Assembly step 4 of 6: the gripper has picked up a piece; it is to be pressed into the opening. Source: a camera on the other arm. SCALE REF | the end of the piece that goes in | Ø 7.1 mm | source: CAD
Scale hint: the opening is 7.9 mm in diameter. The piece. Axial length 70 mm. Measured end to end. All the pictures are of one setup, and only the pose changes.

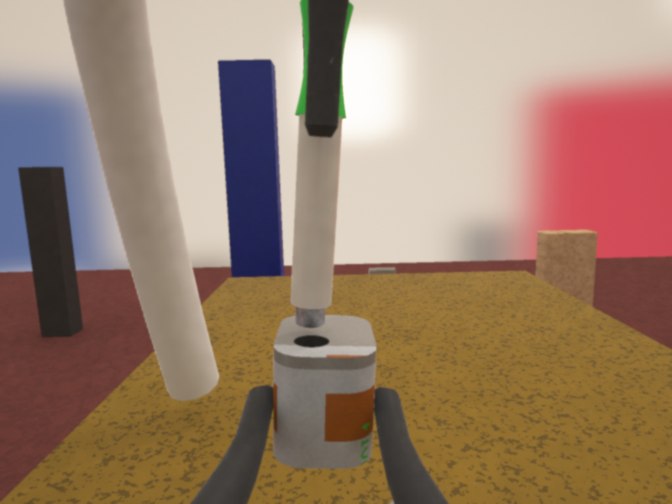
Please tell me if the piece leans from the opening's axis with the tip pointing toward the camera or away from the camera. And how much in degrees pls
away, 2°
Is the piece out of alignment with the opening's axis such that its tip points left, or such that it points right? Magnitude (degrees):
left, 2°
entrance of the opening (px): [311, 341]
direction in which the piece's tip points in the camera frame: [-0.06, 0.98, 0.19]
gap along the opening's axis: 2.8 mm

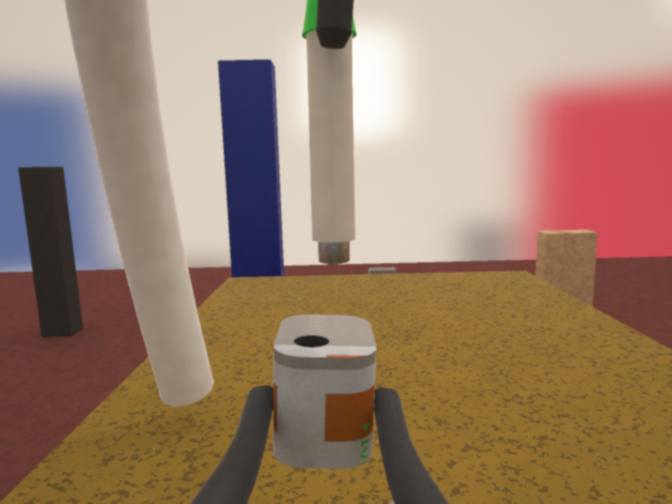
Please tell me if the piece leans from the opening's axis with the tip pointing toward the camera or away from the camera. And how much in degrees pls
away, 1°
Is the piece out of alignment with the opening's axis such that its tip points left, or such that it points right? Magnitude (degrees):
right, 3°
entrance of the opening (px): [311, 341]
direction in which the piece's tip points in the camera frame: [0.02, 0.98, 0.17]
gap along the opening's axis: 18.7 mm

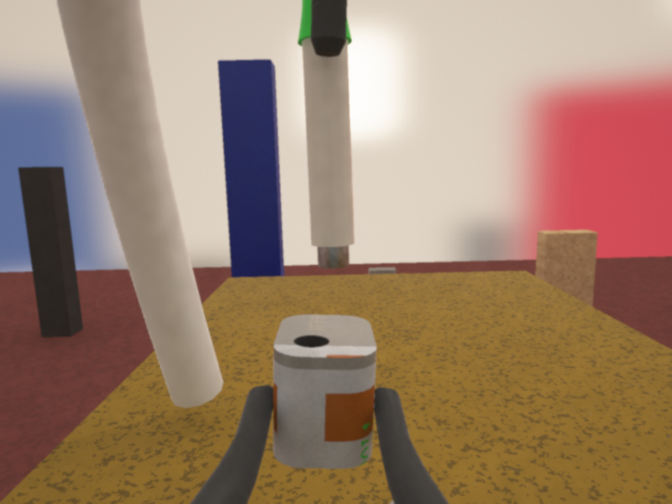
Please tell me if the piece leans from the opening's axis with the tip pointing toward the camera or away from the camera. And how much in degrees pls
toward, 1°
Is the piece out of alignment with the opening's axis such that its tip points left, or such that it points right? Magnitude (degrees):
right, 4°
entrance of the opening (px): [311, 341]
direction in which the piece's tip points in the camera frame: [0.04, 0.99, 0.15]
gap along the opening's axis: 17.6 mm

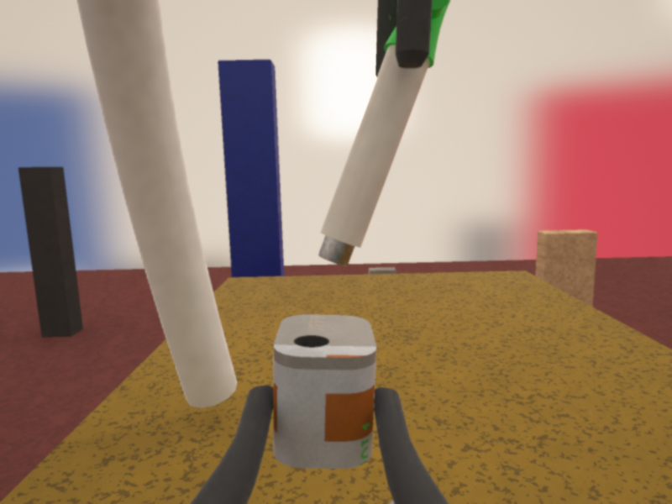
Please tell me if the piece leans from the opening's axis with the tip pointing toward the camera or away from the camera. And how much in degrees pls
toward, 4°
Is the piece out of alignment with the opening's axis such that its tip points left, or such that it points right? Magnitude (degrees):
left, 19°
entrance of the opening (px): [311, 341]
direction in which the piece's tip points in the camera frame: [-0.35, 0.93, 0.07]
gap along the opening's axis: 18.8 mm

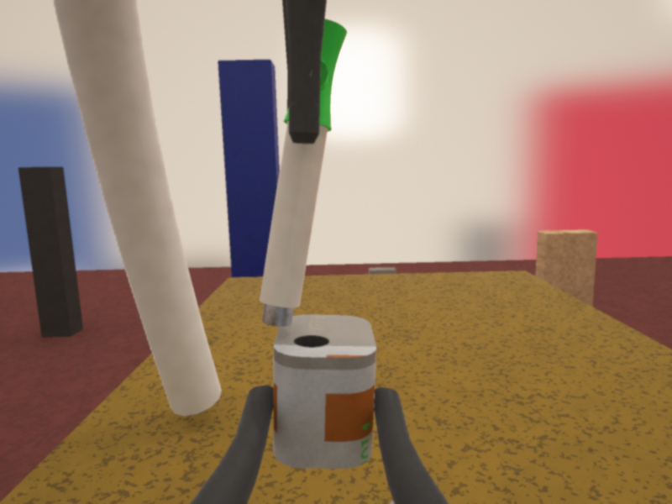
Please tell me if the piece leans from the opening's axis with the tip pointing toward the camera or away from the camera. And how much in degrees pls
toward, 5°
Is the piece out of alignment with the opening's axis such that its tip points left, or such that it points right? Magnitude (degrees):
left, 8°
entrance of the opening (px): [311, 341]
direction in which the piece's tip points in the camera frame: [-0.16, 0.98, 0.06]
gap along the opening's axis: 2.0 mm

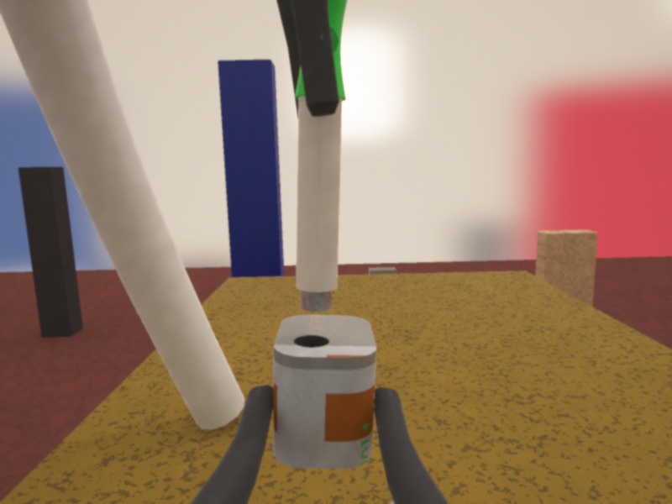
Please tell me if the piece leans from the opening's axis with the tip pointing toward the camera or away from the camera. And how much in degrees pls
0°
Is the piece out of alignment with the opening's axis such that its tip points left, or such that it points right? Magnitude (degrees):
0°
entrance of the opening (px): [311, 341]
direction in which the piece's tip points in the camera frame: [-0.03, 0.99, 0.16]
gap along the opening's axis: 6.7 mm

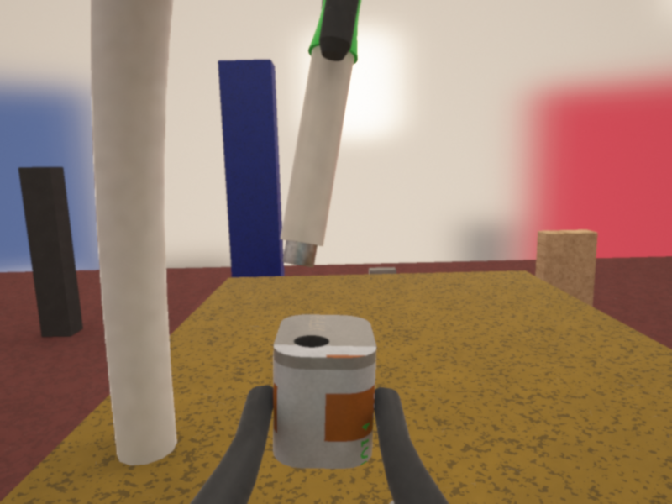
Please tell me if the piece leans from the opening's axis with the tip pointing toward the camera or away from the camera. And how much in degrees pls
toward, 10°
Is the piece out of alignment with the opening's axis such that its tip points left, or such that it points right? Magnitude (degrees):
left, 8°
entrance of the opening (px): [311, 341]
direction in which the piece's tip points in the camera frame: [-0.16, 0.99, -0.02]
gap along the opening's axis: 17.8 mm

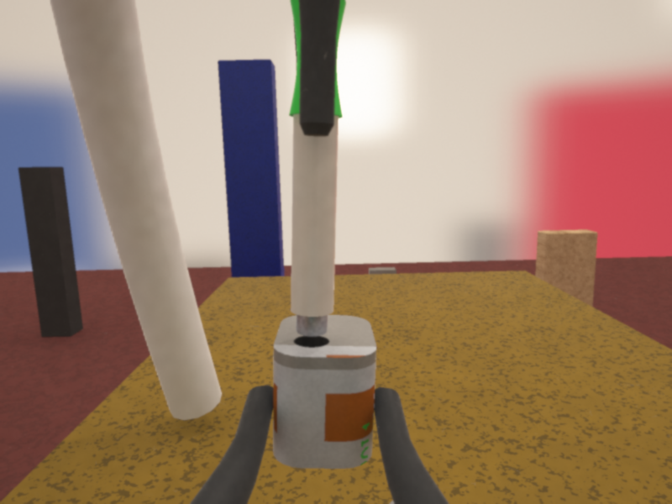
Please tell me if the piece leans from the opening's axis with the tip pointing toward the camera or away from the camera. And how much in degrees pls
0°
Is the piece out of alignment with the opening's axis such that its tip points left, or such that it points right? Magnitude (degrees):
0°
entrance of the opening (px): [311, 341]
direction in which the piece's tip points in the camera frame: [-0.03, 0.99, 0.16]
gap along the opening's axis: 2.3 mm
